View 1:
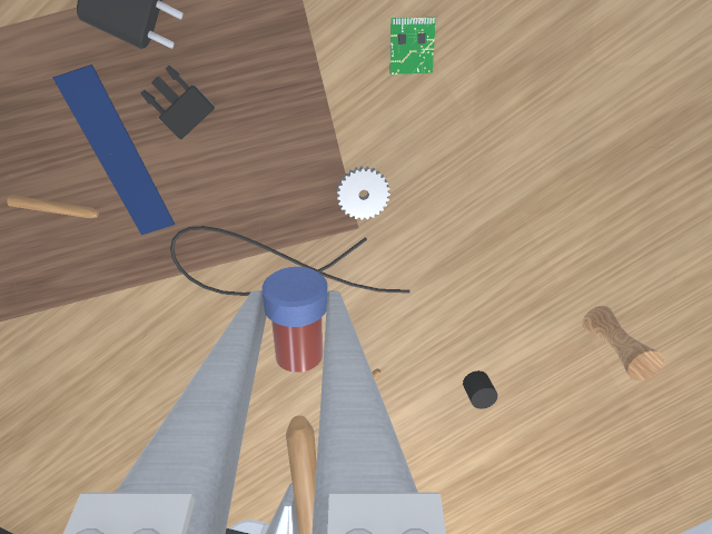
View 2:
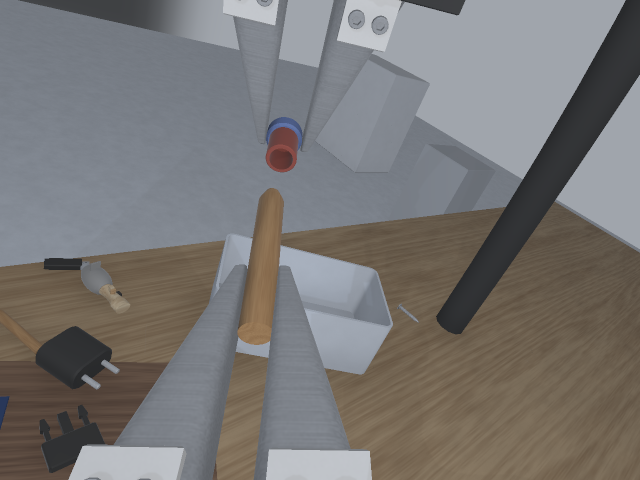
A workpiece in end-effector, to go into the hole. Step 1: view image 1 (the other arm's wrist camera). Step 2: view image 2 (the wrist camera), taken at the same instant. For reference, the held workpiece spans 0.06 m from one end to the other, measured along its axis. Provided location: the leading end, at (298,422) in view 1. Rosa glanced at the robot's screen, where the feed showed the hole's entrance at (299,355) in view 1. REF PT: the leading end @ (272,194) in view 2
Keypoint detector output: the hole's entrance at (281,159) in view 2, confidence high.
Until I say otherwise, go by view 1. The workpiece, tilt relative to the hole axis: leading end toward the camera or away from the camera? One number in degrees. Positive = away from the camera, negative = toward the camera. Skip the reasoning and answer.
0.4
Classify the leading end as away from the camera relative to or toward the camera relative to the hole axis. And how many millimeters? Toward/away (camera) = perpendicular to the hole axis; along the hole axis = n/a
Toward, 0.7 mm
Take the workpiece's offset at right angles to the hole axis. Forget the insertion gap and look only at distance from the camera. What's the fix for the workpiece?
Move it away from the camera.
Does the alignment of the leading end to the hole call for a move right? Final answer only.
Yes
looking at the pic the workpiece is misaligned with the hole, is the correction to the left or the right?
to the right
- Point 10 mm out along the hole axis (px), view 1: (300,381)
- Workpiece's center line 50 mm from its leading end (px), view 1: (308,511)
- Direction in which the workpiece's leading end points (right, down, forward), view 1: [0.00, -0.82, -0.57]
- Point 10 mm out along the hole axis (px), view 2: (279,172)
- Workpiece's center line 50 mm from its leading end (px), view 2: (259,301)
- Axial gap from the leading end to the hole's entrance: 27.1 mm
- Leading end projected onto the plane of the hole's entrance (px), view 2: (278,156)
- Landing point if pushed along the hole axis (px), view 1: (294,357)
